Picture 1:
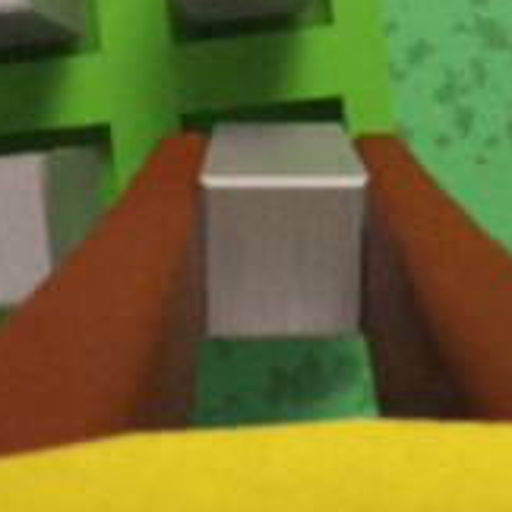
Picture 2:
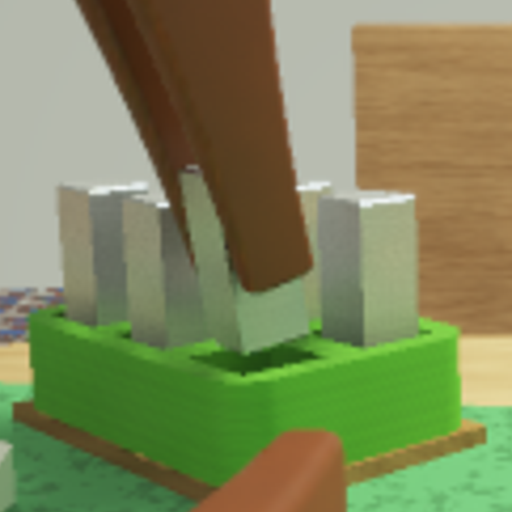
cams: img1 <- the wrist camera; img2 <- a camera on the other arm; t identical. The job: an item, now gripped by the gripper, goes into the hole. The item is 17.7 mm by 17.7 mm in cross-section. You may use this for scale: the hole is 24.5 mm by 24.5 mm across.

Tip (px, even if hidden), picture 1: (278, 183)
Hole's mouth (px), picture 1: (270, 186)
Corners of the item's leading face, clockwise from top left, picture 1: (222, 128), (334, 128), (333, 237), (222, 237)
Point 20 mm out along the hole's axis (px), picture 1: (272, 195)
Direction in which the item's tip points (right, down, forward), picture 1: [0.00, -0.05, 1.00]
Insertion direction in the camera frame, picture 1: [0.00, 0.08, 1.00]
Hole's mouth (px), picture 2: (256, 357)
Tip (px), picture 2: (260, 340)
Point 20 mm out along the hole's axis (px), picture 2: (252, 276)
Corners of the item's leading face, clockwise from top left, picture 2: (215, 343), (273, 325), (305, 336), (246, 355)
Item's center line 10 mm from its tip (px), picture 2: (253, 300)
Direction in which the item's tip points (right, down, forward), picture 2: [0.11, 0.95, 0.29]
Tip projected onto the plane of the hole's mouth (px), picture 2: (261, 357)
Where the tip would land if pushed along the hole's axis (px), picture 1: (277, 182)
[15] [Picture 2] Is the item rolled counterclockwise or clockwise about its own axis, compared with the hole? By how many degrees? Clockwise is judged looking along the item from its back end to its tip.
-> Clockwise, 6.8°
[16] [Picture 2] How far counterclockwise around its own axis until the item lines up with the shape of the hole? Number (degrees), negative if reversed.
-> 6.8
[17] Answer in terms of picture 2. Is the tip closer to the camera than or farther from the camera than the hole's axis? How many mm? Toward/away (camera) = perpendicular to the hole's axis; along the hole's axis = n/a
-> Closer, 0.6 mm
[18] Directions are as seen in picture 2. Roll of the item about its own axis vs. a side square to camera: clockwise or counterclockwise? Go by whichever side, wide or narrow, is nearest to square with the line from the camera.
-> Counterclockwise
